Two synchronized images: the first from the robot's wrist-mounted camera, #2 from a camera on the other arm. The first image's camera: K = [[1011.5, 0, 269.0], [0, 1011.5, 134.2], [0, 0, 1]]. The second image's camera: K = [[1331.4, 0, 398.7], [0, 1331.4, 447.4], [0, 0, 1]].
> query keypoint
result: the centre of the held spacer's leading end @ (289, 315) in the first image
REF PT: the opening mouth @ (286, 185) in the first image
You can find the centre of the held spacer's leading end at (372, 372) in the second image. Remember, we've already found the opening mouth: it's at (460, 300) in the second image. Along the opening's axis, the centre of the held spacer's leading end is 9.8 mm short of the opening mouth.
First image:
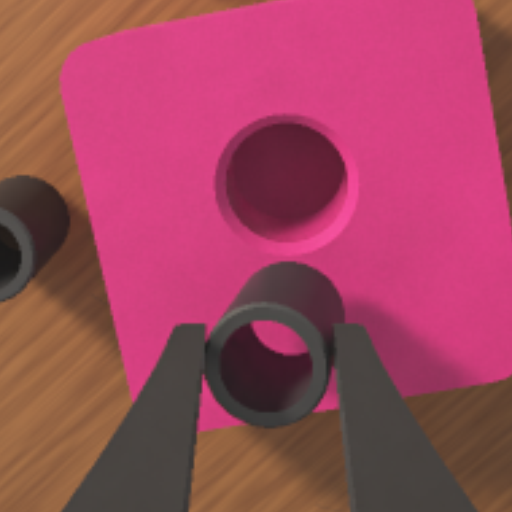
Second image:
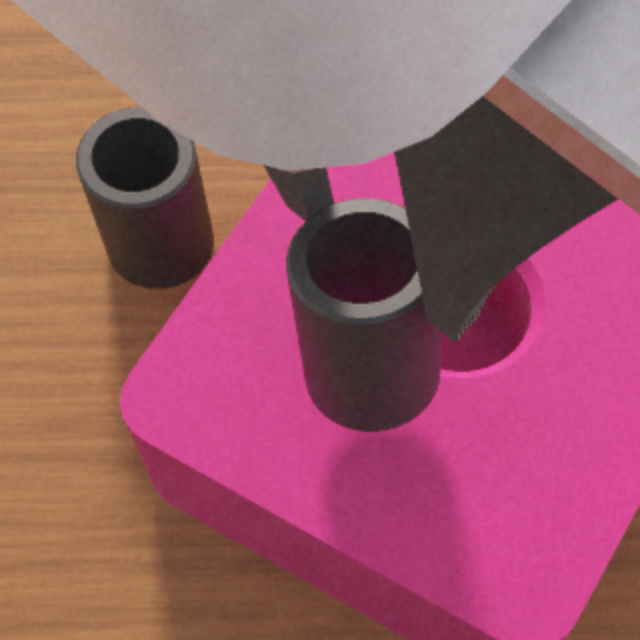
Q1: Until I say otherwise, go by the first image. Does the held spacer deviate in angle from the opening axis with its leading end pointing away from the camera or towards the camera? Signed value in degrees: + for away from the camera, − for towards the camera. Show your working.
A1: If it were straight, the held spacer would be seen about 20° from end-on
It's seen about 18° from end-on
Its tail end leans 20 - 18 = 2° towards the camera, so its leading end points away from the camera
Answer: 2
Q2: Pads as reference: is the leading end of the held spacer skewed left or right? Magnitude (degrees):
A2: Right, 9°
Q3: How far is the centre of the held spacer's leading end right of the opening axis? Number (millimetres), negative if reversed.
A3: 2.6
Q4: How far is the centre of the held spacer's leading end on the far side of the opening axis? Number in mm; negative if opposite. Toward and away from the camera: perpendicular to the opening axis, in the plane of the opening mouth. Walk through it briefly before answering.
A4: The first image: leading end at (289, 315), opening at (286, 185)
The second image: leading end at (372, 372), opening at (460, 300)
Let g be the gap along the axis, d the offset away from the first image's camera, and s the offset to the right in the first image
s ≈ 2.6 mm
In the first image it looks 23.9 mm out along the axis: 0.21 g + 0.98 d - 0.03 s = 23.9
In the second image it looks -12.4 mm out along the axis: 0.47 g - 0.7 d - 0.54 s = -12.4
Solving: g = 9.9 mm, d = 22.3 mm
Answer: 22.3
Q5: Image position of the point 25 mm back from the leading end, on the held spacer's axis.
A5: (269, 358)
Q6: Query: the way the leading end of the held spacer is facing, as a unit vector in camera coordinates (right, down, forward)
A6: [0.15, -0.10, 0.98]
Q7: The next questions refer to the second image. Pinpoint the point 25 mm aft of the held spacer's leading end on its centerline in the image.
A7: (364, 275)
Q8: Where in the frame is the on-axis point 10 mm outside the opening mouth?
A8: (464, 270)
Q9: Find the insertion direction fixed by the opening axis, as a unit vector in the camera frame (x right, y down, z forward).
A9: [-0.02, 0.37, 0.93]
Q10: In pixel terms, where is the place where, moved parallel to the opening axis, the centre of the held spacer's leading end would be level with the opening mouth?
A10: (372, 398)
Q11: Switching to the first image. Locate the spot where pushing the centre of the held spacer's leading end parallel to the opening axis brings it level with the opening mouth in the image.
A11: (290, 298)
